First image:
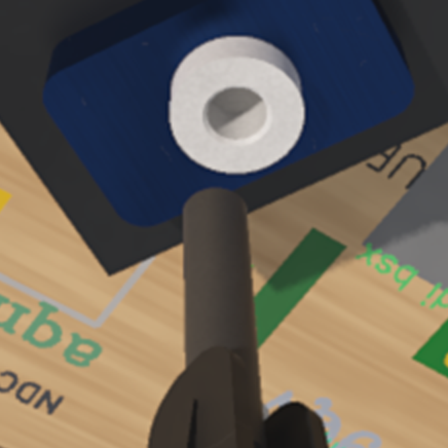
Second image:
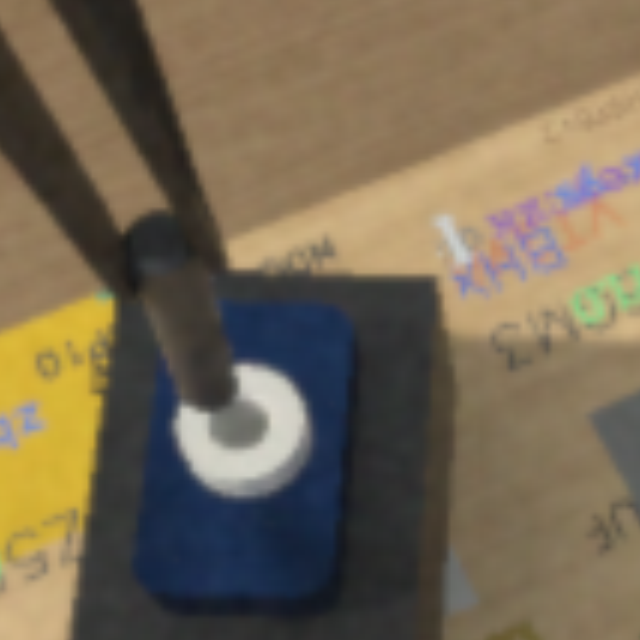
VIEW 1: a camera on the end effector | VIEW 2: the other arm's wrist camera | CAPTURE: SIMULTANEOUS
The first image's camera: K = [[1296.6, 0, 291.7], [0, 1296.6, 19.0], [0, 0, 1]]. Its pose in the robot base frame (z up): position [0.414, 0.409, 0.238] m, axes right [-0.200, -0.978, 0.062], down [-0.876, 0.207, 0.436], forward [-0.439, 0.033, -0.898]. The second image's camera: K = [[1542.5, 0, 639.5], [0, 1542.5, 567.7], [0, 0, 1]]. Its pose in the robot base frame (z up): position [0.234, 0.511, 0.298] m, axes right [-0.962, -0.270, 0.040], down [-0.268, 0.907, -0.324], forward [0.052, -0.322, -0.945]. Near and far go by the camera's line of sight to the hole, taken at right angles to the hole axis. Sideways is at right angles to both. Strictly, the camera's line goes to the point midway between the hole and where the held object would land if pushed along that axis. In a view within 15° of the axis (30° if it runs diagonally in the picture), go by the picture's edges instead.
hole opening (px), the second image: (240, 422)

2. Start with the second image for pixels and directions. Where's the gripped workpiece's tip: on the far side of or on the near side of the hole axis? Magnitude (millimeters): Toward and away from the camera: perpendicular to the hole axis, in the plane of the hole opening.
near side, 4 mm
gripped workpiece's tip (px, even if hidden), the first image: (214, 208)
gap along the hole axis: 22 mm
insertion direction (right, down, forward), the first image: [-0.06, -0.44, 0.90]
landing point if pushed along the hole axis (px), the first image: (213, 128)
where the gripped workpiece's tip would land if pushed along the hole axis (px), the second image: (239, 446)
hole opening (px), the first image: (237, 116)
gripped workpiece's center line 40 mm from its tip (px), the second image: (165, 256)
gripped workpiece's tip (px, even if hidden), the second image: (209, 388)

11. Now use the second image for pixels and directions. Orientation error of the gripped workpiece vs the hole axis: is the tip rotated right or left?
left

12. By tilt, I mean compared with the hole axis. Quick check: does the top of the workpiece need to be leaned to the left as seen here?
Yes.
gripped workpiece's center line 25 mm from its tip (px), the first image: (220, 339)

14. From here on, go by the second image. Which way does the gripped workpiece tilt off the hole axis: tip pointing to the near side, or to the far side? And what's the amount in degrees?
far side, 3.6 degrees

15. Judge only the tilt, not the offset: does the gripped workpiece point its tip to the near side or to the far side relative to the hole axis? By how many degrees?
far side, 3.6 degrees
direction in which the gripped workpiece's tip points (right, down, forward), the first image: [-0.08, -0.51, 0.85]
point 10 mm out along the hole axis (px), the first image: (238, 150)
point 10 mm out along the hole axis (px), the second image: (227, 395)

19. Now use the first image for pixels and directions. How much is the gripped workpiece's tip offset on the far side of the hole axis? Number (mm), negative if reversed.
2

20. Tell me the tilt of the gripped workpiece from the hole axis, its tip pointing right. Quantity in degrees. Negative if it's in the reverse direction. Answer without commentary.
-1.0
